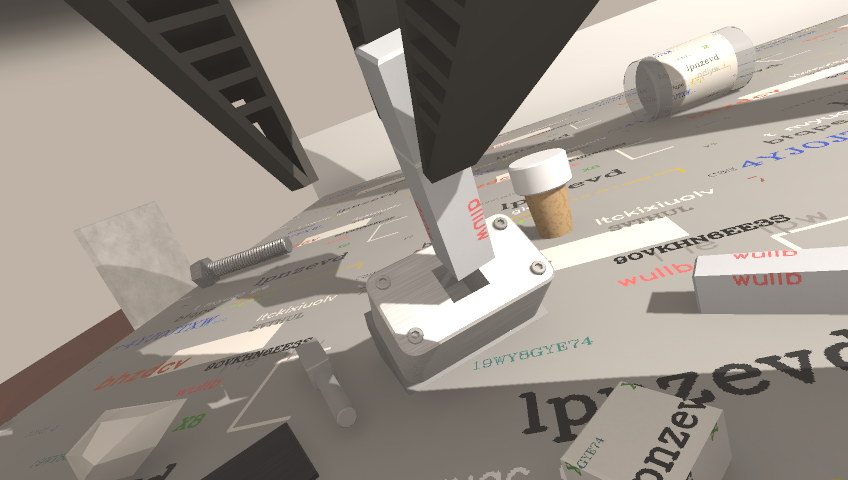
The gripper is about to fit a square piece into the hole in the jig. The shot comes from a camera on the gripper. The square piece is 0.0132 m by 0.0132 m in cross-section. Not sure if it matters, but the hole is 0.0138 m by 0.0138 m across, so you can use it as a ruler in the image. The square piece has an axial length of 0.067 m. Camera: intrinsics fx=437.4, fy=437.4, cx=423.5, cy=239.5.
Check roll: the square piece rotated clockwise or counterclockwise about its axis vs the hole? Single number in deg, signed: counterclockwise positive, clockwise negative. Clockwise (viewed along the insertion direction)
0.0
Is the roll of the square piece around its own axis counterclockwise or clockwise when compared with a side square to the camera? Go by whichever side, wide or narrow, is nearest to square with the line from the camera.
Counterclockwise
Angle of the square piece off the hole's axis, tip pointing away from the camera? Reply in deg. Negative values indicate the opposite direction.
-8.1
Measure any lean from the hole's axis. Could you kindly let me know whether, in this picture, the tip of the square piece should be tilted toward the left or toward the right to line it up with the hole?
The tip should be tilted toward the left.
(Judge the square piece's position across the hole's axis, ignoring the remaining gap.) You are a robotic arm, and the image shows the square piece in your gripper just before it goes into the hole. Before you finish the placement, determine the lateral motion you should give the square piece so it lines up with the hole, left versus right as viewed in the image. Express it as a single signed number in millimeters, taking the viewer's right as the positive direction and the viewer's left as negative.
-1 mm
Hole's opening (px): (460, 276)
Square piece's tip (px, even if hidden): (465, 258)
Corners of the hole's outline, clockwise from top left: (431, 270), (466, 252), (490, 283), (453, 303)
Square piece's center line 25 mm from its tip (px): (445, 197)
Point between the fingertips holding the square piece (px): (425, 139)
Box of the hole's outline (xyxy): [431, 252, 490, 303]
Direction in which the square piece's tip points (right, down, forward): [0.29, 0.69, 0.67]
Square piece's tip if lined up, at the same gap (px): (462, 260)
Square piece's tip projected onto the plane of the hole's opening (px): (463, 275)
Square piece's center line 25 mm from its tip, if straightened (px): (473, 207)
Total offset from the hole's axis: 1 mm
